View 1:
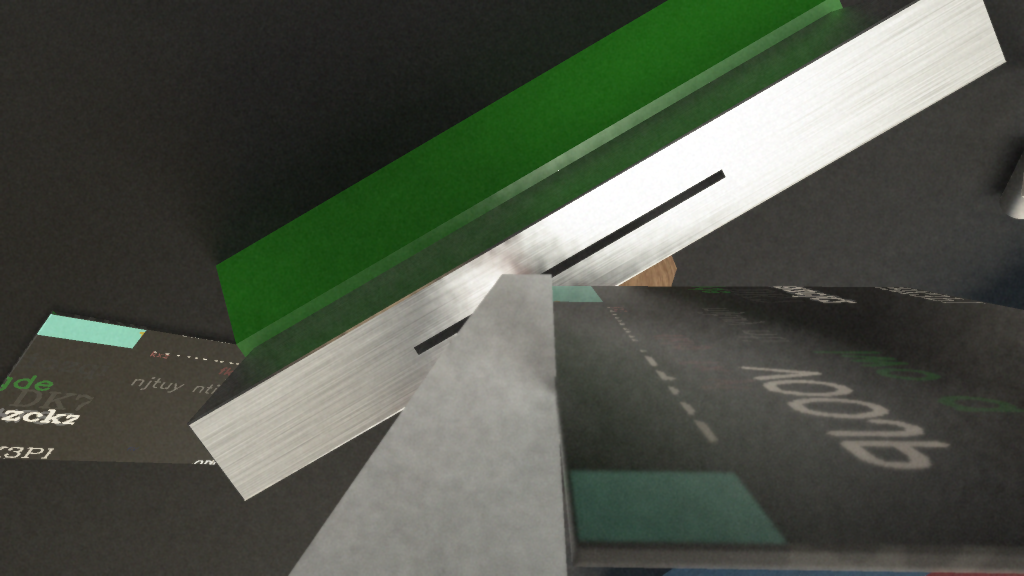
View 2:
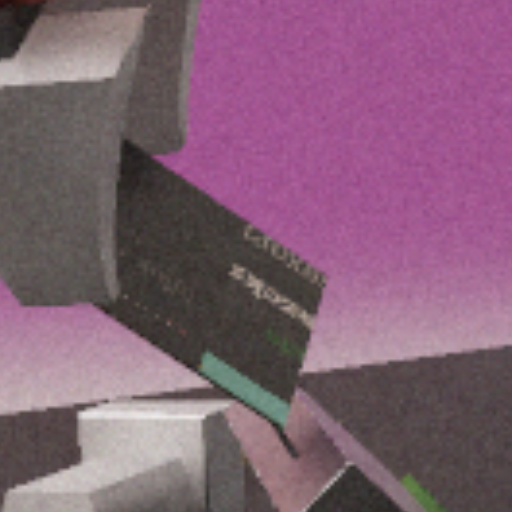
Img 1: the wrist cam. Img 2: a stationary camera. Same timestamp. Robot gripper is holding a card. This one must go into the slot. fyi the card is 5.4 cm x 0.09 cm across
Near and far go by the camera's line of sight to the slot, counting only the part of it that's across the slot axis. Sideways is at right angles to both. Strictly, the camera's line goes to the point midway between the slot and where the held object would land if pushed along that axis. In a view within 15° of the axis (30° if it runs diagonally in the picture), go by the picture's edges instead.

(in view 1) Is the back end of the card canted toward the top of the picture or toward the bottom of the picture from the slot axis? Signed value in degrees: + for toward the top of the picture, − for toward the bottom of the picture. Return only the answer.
6.3
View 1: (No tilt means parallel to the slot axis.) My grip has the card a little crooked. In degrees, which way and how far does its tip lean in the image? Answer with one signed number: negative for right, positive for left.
-7.2°
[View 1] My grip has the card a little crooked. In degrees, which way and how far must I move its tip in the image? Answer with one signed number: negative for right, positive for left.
7.2°
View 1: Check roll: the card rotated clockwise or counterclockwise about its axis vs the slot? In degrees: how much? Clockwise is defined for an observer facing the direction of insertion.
Clockwise, 29.8°
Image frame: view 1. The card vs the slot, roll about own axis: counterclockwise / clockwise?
Clockwise
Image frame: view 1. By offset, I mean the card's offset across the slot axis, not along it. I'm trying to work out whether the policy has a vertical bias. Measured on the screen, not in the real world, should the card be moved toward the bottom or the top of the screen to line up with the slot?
Top
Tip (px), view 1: (723, 289)
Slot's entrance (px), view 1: (569, 262)
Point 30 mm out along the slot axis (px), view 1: (614, 309)
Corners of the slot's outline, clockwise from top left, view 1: (418, 344), (716, 171), (721, 180), (423, 352)
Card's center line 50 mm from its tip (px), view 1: (882, 352)
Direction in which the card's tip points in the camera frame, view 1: [0.03, -0.10, 0.99]
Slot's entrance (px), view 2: (282, 435)
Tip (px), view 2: (306, 350)
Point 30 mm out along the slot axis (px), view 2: (168, 328)
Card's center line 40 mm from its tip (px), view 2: (138, 237)
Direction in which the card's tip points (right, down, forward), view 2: [0.84, 0.51, 0.20]
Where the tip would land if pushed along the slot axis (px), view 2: (324, 367)
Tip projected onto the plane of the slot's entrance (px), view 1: (711, 282)
